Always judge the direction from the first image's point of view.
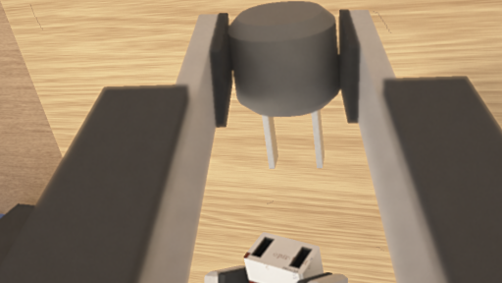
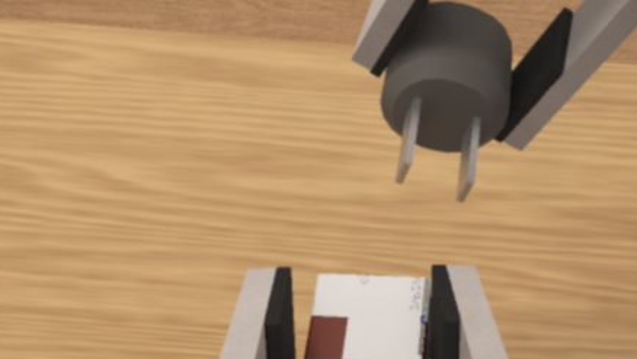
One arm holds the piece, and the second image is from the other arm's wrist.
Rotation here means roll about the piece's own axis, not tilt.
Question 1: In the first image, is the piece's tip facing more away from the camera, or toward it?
Away
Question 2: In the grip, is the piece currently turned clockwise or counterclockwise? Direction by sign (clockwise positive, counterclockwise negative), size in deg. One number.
9.1
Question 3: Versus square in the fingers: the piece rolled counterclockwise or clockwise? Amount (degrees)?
Clockwise, 9.1°
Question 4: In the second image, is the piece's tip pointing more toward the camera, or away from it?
Toward
